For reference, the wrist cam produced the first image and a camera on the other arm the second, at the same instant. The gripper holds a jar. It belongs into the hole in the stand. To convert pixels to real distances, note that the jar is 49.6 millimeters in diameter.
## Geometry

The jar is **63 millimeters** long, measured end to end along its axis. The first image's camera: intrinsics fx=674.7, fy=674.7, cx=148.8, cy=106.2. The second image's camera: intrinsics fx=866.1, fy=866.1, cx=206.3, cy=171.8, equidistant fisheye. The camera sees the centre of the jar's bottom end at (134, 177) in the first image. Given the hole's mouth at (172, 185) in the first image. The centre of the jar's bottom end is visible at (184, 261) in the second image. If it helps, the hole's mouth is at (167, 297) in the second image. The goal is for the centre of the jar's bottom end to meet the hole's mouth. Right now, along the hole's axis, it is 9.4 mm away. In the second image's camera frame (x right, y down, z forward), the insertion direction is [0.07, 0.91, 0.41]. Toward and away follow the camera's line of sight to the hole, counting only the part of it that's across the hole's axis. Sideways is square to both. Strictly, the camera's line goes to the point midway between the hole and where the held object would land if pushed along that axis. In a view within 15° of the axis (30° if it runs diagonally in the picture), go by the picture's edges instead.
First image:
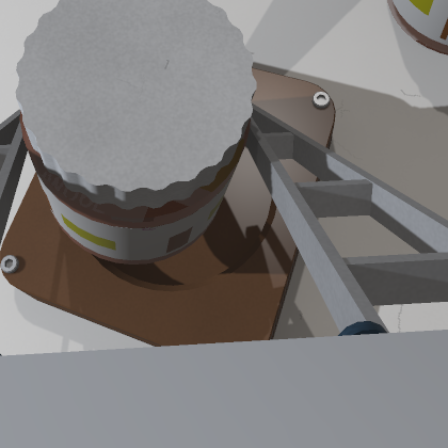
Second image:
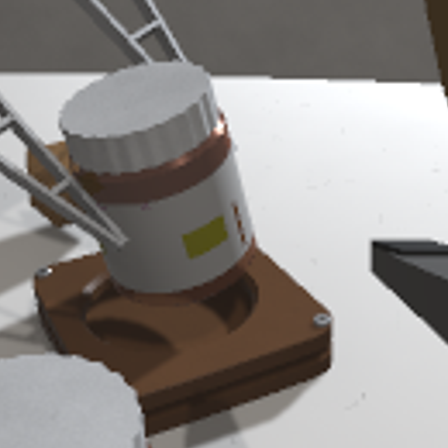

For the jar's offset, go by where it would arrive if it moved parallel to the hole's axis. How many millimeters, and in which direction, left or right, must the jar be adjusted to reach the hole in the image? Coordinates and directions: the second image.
6.9 mm, left

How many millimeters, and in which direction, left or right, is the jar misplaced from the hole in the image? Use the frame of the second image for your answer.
6.9 mm, right

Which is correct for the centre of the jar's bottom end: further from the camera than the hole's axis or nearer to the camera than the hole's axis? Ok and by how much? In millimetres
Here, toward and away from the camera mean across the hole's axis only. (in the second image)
6.5 mm further

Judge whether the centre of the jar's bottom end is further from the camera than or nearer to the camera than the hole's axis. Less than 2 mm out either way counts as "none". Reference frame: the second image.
Further

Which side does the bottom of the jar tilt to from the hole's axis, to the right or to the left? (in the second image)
Right

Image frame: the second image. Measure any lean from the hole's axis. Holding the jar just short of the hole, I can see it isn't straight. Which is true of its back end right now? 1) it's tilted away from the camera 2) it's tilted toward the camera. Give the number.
2

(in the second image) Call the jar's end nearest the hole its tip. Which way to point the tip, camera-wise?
Toward the camera.

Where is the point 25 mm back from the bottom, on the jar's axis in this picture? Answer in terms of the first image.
(135, 144)

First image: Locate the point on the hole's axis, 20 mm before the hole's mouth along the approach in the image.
(162, 159)

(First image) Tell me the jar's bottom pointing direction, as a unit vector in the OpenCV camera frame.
[-0.02, 0.41, 0.91]

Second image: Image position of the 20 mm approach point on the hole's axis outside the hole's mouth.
(161, 245)

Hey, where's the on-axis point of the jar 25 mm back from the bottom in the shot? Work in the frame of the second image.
(165, 200)

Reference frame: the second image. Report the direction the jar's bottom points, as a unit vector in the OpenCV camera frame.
[0.23, 0.83, 0.50]

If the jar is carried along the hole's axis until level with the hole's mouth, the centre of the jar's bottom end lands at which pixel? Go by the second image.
(187, 285)

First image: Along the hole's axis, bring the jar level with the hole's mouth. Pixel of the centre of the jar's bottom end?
(140, 188)
